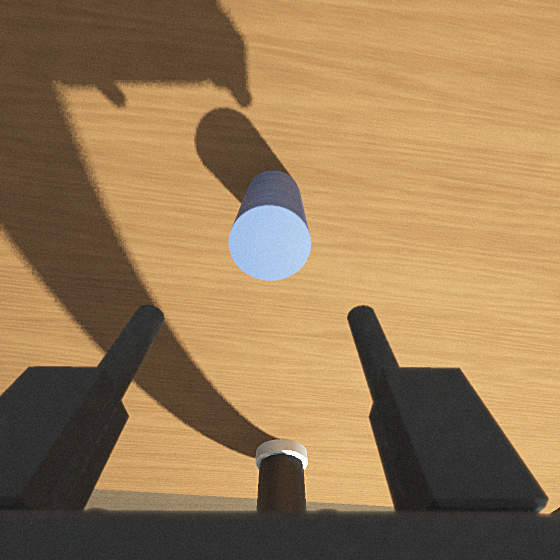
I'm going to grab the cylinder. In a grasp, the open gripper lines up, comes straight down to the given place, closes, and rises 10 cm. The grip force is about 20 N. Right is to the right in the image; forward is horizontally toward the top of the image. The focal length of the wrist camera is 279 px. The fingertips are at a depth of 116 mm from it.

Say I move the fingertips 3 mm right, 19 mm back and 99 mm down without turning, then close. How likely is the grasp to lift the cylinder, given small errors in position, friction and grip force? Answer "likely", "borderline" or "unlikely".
borderline

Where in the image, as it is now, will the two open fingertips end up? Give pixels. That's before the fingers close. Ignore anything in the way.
[220, 249] and [320, 249]

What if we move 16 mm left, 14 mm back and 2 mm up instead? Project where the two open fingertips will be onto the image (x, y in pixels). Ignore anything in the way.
[134, 341] and [305, 341]

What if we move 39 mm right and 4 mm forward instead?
[260, 304] and [444, 305]

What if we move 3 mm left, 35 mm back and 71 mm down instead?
[208, 288] and [316, 288]
